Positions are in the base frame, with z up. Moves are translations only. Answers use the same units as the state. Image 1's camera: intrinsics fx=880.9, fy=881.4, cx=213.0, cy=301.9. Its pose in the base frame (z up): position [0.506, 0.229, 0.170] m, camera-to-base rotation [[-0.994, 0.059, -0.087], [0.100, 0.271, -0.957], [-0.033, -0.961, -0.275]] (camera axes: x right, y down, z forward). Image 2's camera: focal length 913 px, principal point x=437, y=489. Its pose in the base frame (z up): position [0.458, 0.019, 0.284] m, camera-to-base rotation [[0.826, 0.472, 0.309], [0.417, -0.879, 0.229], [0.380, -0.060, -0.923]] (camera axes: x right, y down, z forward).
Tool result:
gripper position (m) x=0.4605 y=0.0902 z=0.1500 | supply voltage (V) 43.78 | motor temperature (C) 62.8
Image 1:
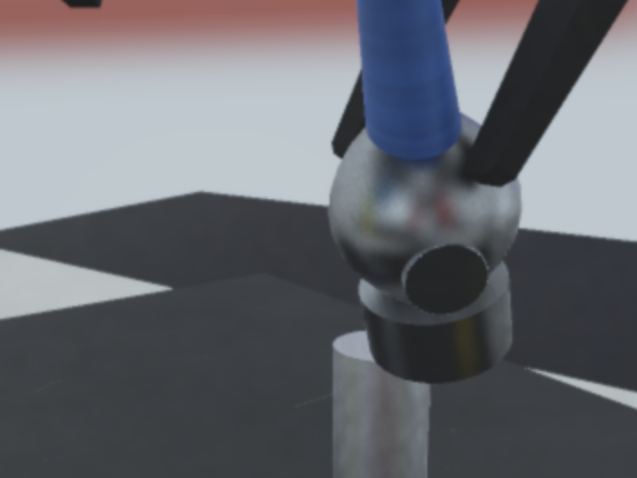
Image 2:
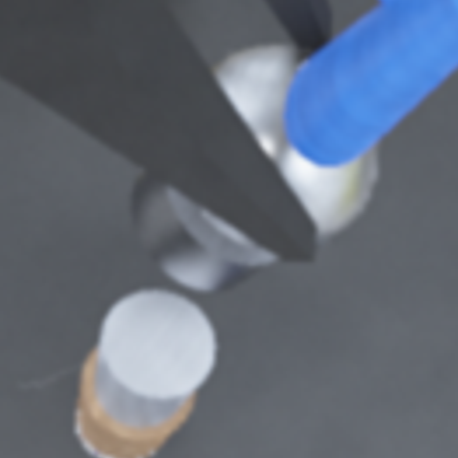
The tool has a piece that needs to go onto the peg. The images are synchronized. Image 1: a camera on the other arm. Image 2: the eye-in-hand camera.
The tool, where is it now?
x=0.4605 y=0.0902 z=0.1500
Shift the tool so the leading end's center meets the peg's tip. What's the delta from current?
x=0.0045 y=-0.0211 z=-0.0080
